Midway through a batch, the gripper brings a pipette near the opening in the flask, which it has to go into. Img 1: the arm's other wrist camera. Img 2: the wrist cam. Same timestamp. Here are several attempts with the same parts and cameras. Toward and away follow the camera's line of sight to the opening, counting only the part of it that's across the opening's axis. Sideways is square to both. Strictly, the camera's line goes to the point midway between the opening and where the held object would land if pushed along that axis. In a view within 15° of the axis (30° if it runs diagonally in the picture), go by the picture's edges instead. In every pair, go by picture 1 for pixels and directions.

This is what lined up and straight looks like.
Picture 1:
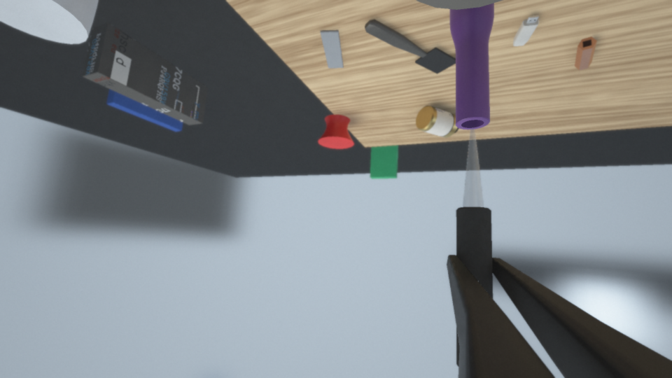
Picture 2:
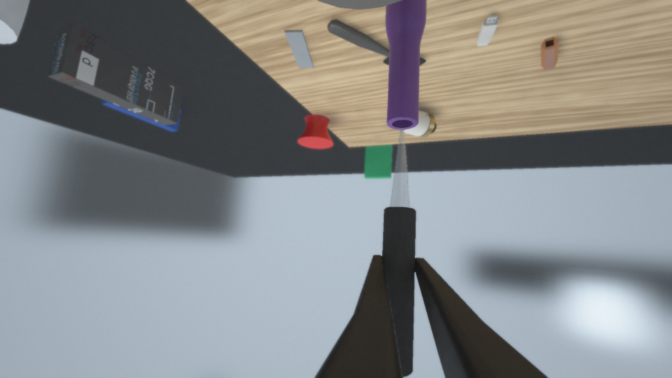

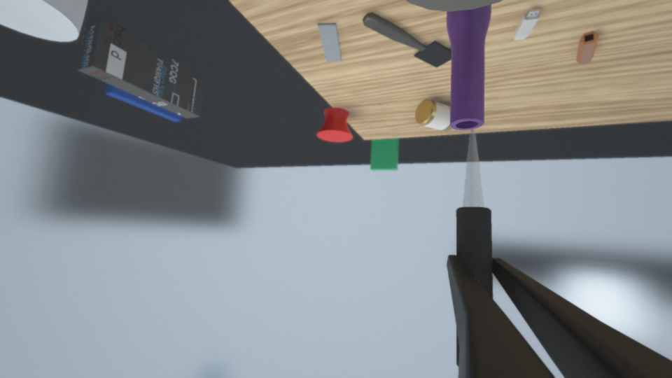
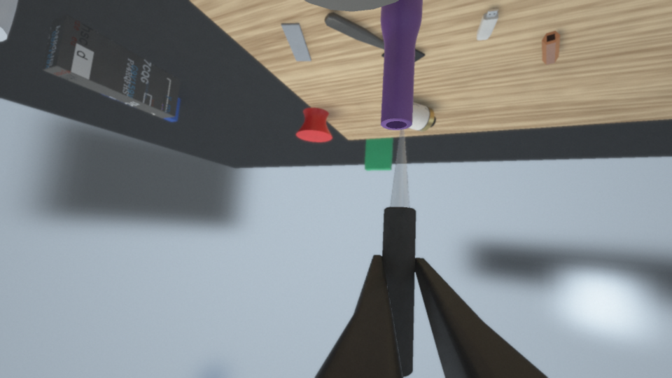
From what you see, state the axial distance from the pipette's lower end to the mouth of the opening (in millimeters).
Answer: 2.0 mm

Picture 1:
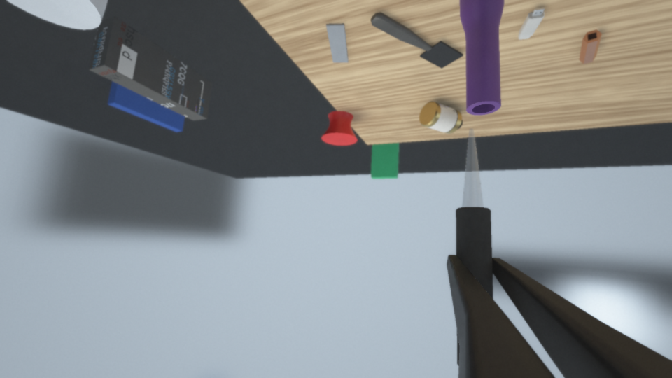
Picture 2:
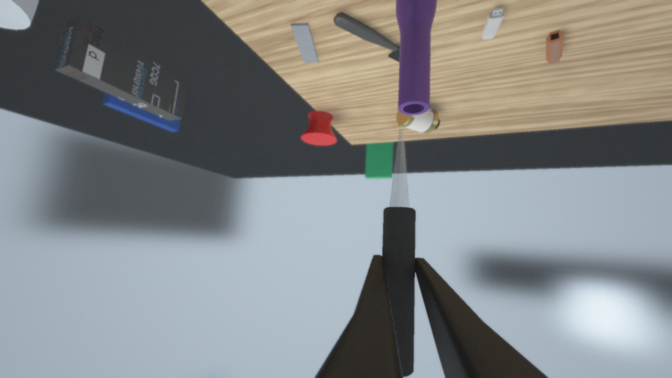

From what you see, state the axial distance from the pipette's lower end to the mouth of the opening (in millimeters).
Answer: 11.8 mm

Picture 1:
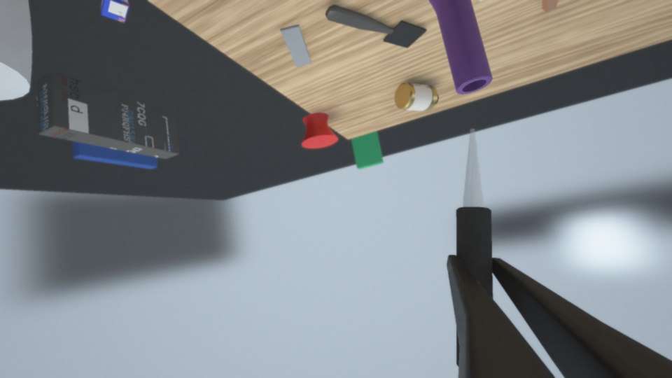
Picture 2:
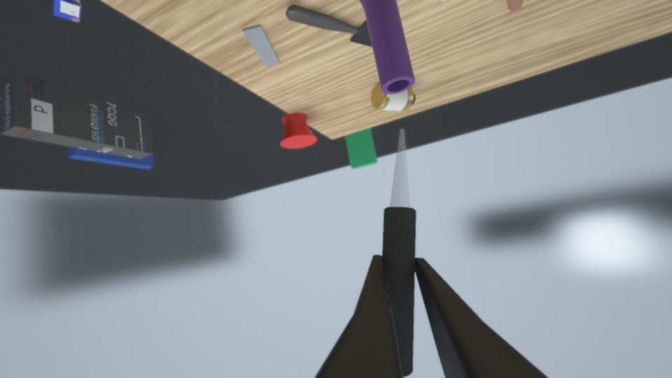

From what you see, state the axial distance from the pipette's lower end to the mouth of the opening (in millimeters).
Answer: 17.7 mm
